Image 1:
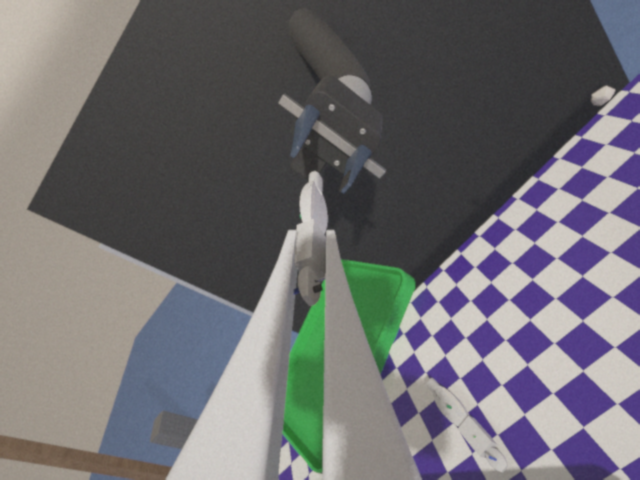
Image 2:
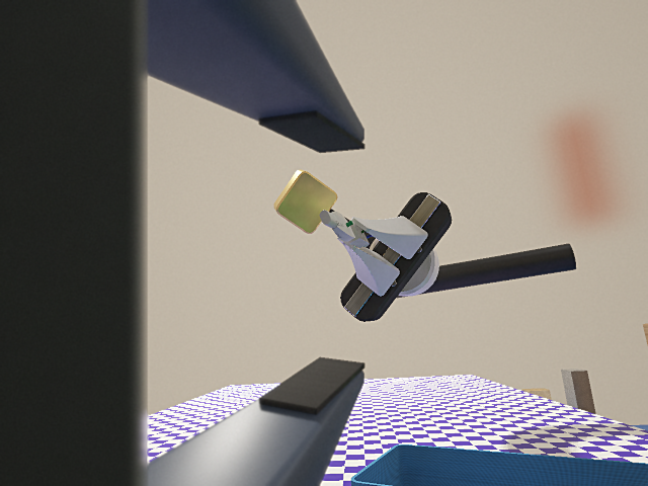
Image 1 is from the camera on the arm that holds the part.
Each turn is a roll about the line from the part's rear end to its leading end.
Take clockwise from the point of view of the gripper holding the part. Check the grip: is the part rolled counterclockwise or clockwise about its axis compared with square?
Counterclockwise
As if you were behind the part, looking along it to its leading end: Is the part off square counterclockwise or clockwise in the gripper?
Counterclockwise
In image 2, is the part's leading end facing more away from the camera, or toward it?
Toward
